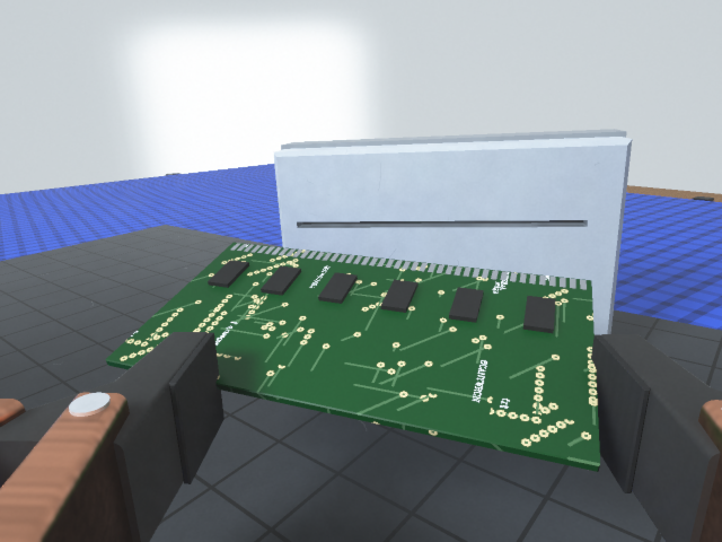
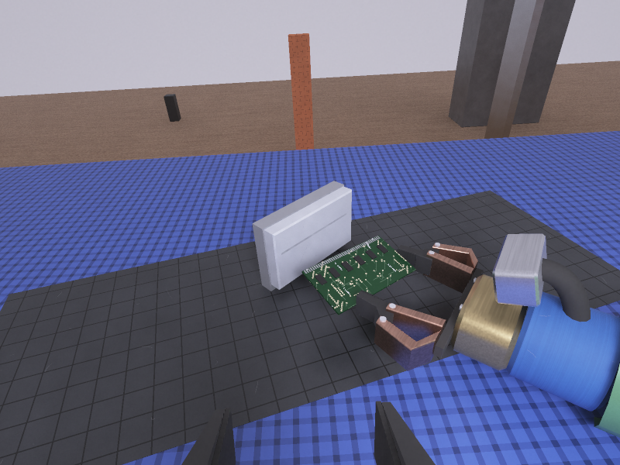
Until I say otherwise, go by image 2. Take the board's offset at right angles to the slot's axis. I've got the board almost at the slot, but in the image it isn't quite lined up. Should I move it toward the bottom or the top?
top

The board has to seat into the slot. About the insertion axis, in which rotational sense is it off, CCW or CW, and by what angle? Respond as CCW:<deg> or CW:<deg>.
CW:2

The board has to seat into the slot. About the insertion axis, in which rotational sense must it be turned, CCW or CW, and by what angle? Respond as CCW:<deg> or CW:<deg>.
CCW:2

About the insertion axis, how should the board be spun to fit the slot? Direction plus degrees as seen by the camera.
CCW 2°

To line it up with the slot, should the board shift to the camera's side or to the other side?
the other side

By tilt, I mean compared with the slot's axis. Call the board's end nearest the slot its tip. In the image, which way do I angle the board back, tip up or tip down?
Tip down
